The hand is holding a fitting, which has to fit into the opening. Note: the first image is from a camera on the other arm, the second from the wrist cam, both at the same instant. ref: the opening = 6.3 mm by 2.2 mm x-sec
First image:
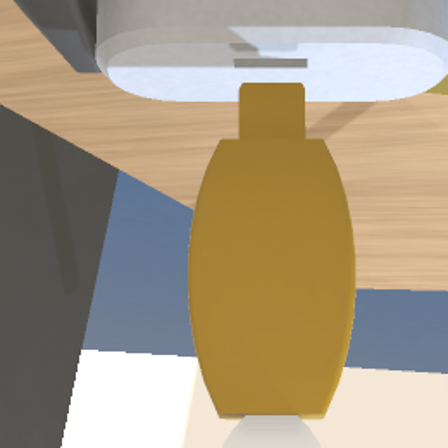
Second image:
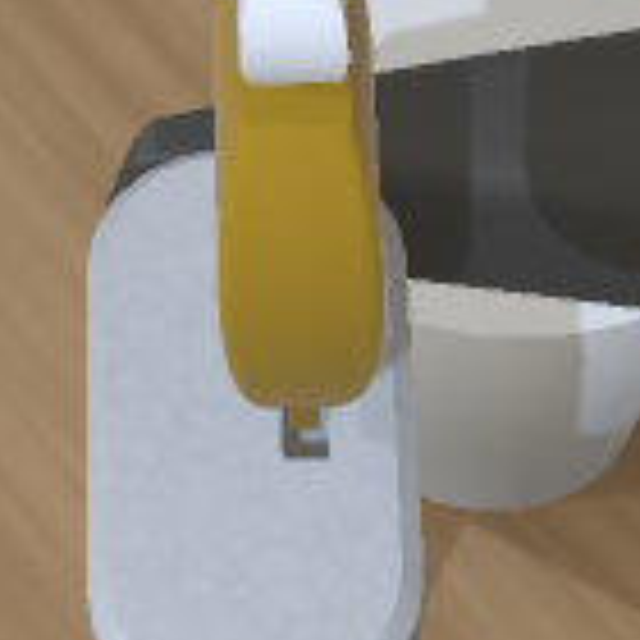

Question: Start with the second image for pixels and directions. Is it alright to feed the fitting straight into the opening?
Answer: Yes. It's lined up and straight, so slide it straight in.
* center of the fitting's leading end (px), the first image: (272, 85)
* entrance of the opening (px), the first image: (270, 63)
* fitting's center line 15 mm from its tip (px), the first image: (271, 256)
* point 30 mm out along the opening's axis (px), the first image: (270, 412)
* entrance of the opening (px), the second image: (303, 401)
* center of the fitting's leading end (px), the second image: (303, 383)
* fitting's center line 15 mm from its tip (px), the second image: (298, 214)
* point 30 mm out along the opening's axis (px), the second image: (293, 38)
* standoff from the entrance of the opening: 2.0 mm
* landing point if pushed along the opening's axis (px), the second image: (303, 403)
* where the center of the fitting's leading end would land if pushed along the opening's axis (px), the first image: (272, 63)
